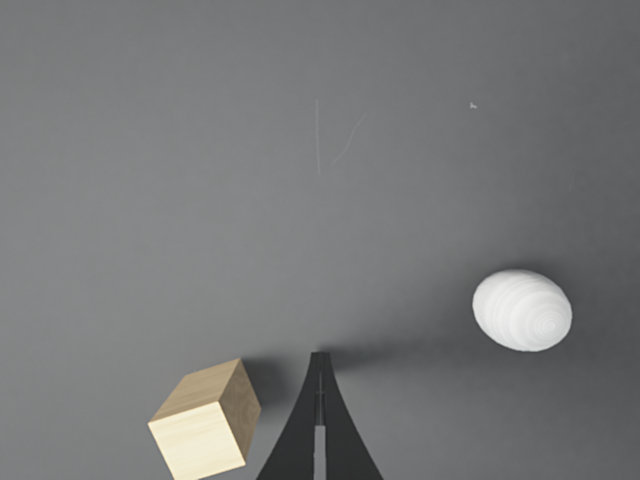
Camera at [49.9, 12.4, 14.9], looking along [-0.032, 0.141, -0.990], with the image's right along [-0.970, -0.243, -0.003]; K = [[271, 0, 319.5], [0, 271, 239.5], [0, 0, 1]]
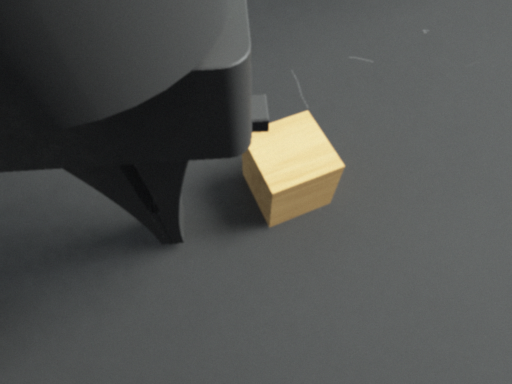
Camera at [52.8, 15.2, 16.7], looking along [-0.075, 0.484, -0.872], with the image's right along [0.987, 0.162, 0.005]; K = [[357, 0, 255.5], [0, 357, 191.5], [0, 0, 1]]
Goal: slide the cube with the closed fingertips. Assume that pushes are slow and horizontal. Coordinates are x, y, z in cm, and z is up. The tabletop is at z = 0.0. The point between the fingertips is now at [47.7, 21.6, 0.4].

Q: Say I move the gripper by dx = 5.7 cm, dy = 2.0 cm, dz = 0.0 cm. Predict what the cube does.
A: It slides, and turns counterclockwise by about 40° (seen from above).
